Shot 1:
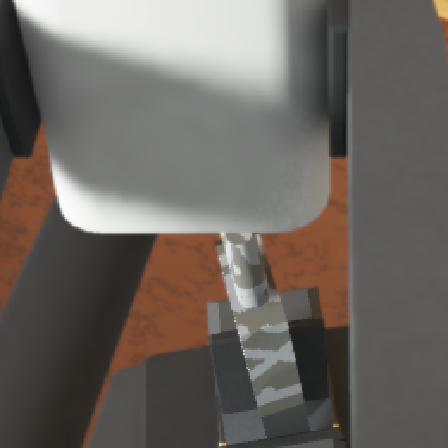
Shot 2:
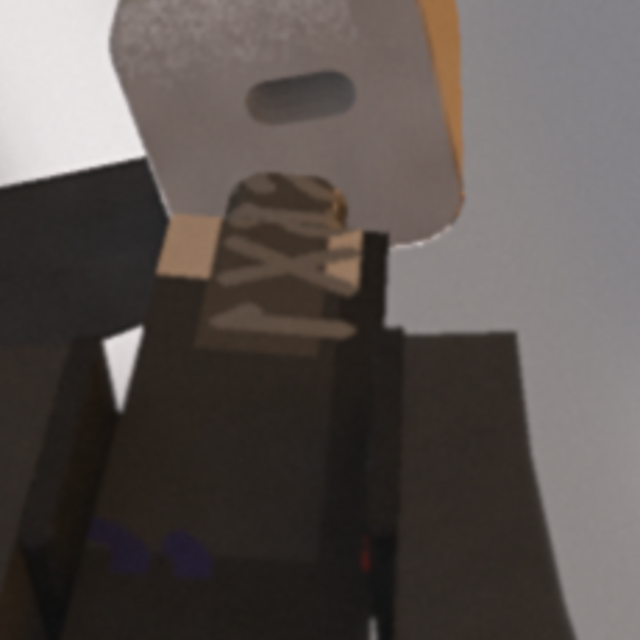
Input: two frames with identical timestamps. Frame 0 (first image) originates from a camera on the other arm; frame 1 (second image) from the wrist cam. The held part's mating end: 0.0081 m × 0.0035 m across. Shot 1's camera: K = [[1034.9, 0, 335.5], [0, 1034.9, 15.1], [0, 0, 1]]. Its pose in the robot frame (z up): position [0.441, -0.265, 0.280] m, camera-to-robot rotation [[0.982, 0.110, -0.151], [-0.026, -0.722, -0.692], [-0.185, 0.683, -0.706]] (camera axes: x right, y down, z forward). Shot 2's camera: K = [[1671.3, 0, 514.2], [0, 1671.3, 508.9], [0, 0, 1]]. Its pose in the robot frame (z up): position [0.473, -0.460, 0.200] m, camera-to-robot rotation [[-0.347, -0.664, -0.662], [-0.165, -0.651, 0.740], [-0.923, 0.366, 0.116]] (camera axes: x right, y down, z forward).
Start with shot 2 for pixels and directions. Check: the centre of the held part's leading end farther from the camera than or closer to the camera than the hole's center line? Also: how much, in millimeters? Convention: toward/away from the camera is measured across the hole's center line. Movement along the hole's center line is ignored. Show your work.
Shot 2: tip at (290, 191), hole at (300, 98)
Shot 1: tip at (235, 223), hole at (228, 136)
Let g be the gap along the axis, d the offset away from shot 2's camera, and s the offset to the right in shot 2
s ≈ -0.1 mm
In shot 2 it looks 6.3 mm out along the axis: 0.51 g + 0.86 d = 6.3
In shot 1 it looks 9.2 mm out along the axis: 0.74 g + 0.14 d - 0.66 s = 9.2
Solving: g = 12.3 mm, d = 0.0 mm
Final answer: 0.0 mm
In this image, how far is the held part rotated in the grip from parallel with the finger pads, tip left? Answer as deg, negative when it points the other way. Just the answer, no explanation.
0
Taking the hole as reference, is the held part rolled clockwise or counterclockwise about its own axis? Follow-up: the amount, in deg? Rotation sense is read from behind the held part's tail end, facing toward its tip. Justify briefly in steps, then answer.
Across its tip, its midline runs from (246, 187) to (334, 195)
Matched to the hole, that would run from (247, 198) to (332, 184)
So it's rolled about 17° clockwise
Final answer: Clockwise, 17°
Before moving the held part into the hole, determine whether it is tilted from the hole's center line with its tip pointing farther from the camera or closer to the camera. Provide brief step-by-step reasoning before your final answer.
If it were straight, the held part would be seen about 34° from end-on
It's seen about 28° from end-on
Its tail end leans 34 - 28 = 6° closer to the camera, so its tip points farther from the camera
Final answer: Farther
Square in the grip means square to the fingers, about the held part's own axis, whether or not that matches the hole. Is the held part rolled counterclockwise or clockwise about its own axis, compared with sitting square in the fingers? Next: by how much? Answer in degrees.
Clockwise, 8°
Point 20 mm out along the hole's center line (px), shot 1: (239, 270)
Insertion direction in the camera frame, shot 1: [0.00, -0.81, -0.59]
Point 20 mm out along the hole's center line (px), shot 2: (284, 255)
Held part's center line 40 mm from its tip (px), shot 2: (235, 560)
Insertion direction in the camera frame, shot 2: [-0.04, -0.70, 0.72]
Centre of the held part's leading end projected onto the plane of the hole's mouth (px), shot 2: (300, 98)
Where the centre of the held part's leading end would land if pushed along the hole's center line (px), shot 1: (228, 136)
